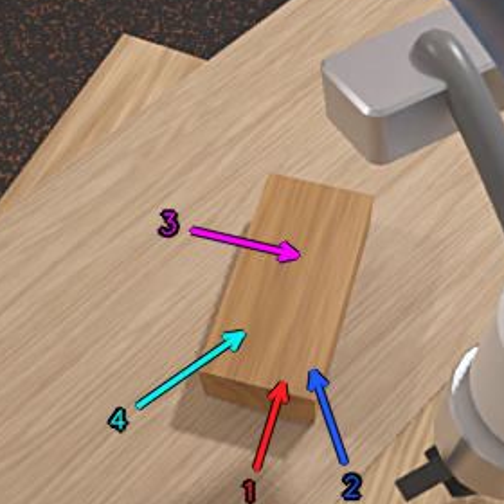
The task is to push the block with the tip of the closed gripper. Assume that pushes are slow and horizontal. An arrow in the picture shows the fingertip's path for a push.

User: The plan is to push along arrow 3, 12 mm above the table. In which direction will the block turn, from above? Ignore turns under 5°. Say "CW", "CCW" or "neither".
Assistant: CW
